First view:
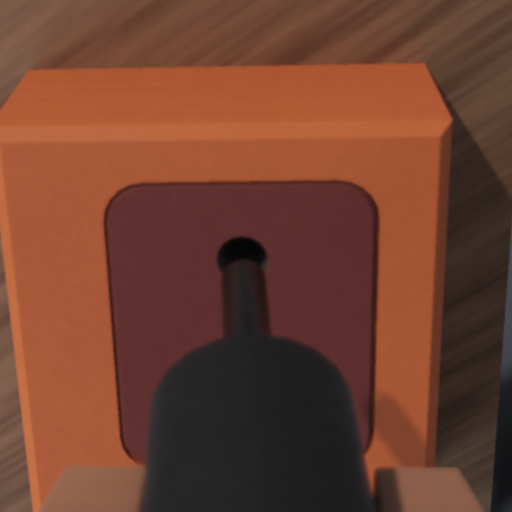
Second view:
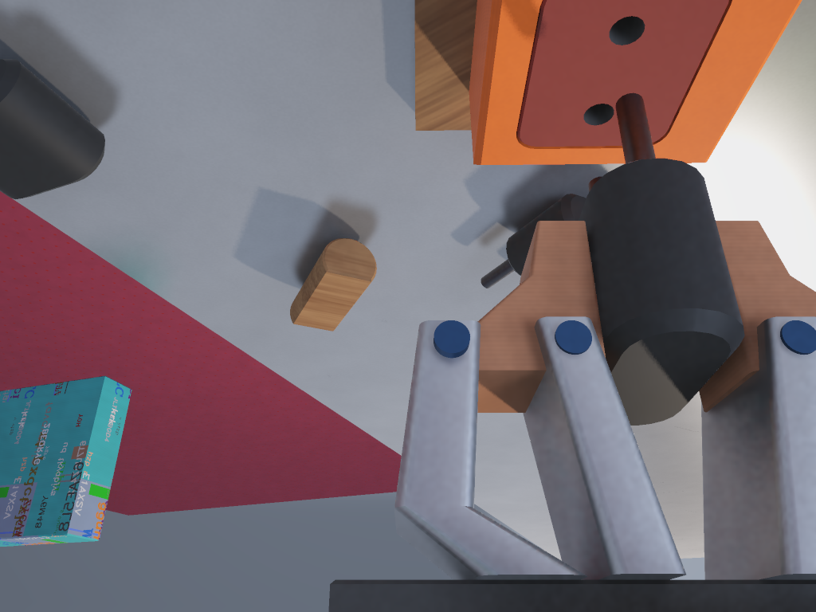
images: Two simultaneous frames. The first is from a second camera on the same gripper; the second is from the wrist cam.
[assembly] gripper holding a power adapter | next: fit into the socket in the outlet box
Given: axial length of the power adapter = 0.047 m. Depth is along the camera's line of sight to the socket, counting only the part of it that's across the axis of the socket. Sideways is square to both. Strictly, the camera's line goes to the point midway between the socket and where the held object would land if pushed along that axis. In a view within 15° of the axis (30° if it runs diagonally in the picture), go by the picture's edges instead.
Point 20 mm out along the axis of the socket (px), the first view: [240, 438]
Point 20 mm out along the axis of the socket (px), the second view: [630, 162]

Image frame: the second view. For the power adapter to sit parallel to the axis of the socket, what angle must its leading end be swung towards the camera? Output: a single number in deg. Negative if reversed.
5
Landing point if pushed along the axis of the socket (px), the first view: [245, 298]
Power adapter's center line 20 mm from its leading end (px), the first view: [252, 492]

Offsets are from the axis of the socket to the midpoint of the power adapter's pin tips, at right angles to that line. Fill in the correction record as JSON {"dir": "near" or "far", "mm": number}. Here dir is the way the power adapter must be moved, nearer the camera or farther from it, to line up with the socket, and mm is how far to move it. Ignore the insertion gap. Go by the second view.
{"dir": "near", "mm": 4.1}
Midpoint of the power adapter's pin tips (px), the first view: [243, 355]
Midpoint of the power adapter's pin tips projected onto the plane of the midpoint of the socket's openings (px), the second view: [603, 95]

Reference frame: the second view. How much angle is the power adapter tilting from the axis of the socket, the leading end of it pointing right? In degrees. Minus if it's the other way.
1

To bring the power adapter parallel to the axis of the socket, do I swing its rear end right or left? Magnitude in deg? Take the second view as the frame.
Right, 1°
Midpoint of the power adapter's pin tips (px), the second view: [613, 145]
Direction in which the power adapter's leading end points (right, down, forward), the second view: [0.06, -0.84, 0.54]
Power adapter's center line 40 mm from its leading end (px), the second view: [646, 342]
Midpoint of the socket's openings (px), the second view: [611, 75]
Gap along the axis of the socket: 12.1 mm

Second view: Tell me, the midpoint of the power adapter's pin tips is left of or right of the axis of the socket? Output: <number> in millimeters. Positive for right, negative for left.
-2.1

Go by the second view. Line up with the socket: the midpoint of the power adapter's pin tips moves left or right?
Right
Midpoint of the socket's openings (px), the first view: [244, 333]

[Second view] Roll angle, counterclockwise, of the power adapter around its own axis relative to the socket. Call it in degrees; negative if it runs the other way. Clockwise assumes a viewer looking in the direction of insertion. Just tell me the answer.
-1

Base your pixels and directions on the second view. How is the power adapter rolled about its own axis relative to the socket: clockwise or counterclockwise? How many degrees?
Clockwise, 1°

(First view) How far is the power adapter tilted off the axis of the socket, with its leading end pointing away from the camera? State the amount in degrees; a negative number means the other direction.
-4

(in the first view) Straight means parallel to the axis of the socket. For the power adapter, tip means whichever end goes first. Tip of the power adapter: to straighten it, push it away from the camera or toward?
Away

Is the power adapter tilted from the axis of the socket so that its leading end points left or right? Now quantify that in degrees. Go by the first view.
Left, 3°
